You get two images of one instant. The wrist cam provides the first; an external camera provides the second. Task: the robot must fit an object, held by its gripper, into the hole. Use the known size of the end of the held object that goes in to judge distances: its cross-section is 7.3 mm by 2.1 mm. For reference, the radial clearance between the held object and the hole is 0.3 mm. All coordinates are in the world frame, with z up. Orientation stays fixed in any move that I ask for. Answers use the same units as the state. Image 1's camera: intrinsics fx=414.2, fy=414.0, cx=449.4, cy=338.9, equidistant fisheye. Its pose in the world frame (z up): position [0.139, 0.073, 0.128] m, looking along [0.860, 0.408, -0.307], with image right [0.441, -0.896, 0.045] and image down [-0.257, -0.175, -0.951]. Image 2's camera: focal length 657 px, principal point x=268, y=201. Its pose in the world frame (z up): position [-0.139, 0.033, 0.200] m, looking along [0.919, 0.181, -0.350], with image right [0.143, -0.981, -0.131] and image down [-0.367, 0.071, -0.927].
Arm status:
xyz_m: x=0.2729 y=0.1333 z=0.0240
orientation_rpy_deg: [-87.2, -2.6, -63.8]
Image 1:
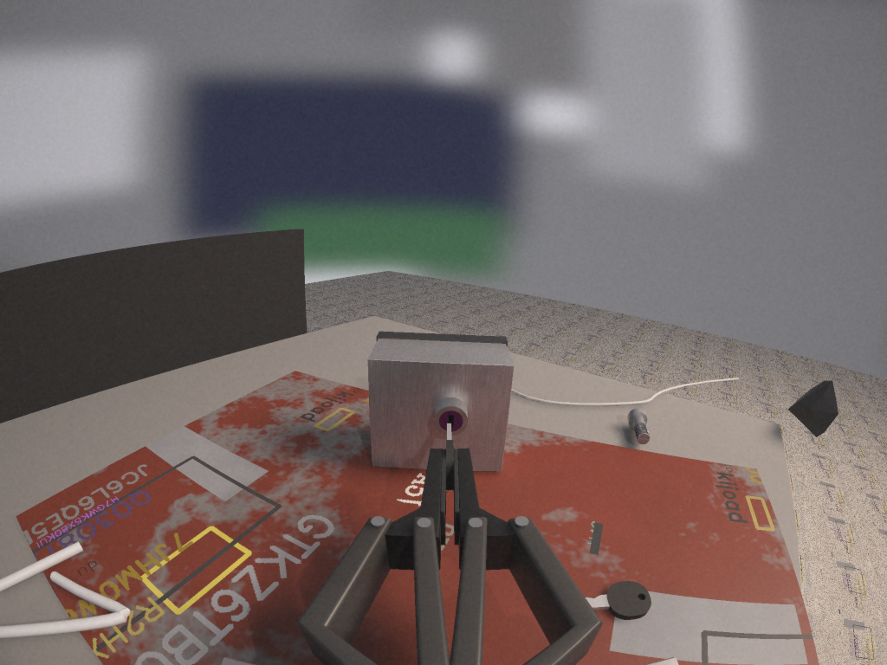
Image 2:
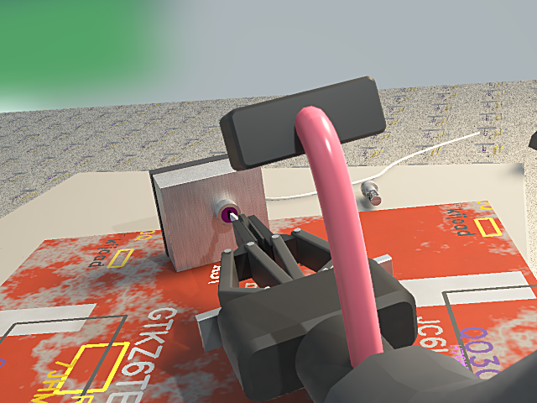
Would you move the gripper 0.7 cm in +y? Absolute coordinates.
x=0.2729 y=0.1403 z=0.0240

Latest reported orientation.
[-87.2, -2.6, -63.8]
